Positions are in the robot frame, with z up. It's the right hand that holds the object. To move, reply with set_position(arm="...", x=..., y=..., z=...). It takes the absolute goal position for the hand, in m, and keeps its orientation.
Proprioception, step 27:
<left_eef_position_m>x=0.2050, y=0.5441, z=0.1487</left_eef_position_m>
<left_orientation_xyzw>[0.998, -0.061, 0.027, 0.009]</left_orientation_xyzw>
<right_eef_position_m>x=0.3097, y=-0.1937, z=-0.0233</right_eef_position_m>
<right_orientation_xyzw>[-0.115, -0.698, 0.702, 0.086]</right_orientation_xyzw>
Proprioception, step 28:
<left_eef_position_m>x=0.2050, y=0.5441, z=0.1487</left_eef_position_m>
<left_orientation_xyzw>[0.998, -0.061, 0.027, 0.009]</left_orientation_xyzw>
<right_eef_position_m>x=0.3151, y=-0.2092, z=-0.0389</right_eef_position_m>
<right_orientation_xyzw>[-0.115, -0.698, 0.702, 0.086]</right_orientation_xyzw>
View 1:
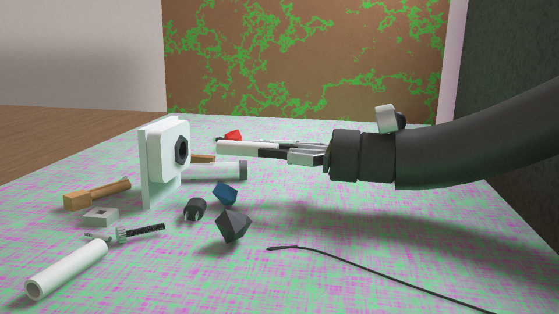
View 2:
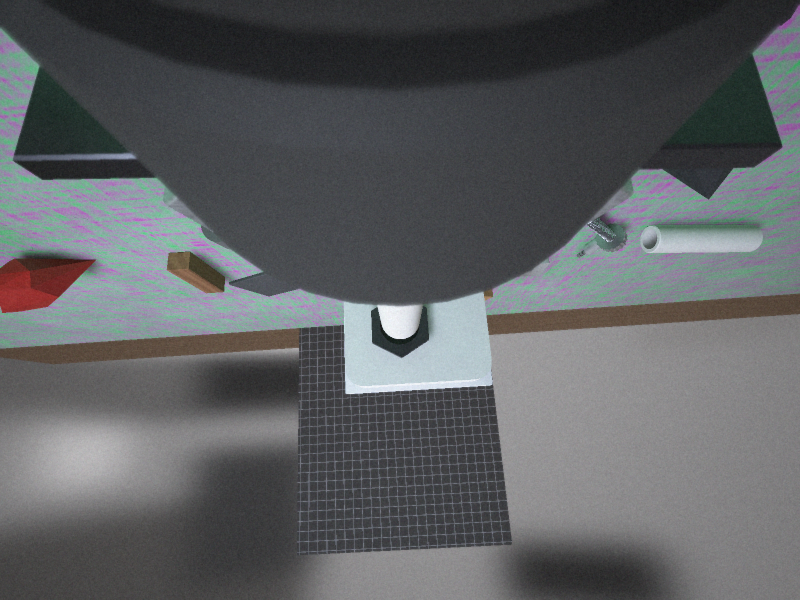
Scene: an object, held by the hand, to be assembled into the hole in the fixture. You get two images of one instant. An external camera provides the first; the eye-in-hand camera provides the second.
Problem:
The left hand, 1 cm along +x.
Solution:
set_position(arm="left", x=0.2150, y=0.5441, z=0.1487)
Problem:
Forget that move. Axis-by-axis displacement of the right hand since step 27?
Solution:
x=0.0054, y=-0.0155, z=-0.0156
